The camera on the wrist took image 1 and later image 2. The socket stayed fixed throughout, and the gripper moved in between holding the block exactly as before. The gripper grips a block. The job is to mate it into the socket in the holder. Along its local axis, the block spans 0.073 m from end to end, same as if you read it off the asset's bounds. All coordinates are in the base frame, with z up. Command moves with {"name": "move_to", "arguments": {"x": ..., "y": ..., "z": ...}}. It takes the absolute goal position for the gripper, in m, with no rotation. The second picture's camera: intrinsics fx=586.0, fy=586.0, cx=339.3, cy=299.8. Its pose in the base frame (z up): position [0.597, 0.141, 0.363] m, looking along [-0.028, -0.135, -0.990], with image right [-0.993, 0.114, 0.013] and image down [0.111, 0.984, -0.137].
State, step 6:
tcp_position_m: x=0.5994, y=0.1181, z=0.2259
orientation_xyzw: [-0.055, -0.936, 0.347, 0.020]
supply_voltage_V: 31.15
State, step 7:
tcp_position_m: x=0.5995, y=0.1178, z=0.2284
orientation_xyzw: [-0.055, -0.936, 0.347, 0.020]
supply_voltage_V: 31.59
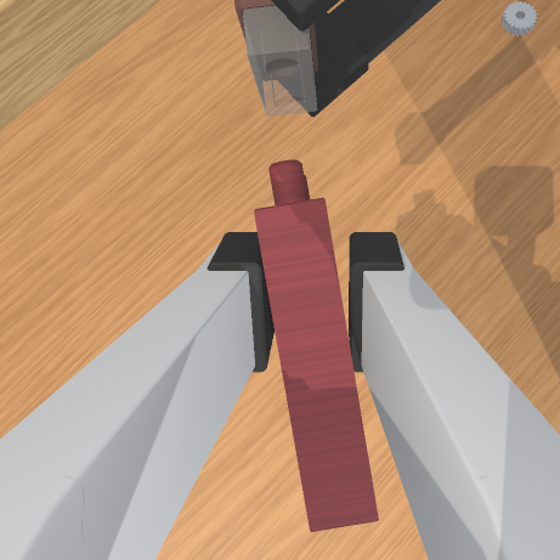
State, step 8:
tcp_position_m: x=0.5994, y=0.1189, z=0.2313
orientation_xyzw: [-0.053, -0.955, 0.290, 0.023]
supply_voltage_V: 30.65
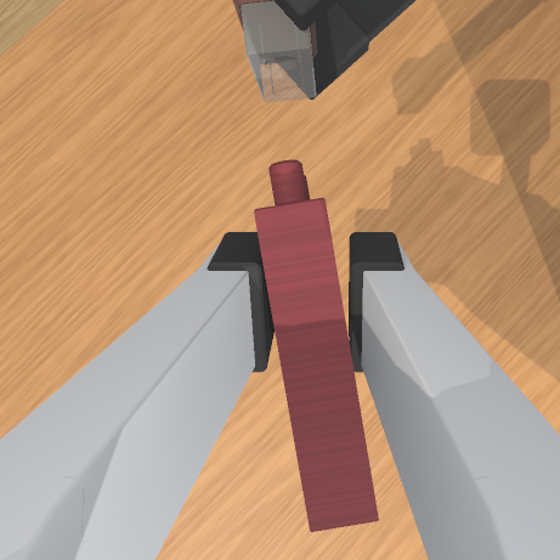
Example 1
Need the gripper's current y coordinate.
0.1189
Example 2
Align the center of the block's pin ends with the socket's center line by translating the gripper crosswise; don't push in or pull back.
{"name": "move_to", "arguments": {"x": 0.5979, "y": 0.1180, "z": 0.2254}}
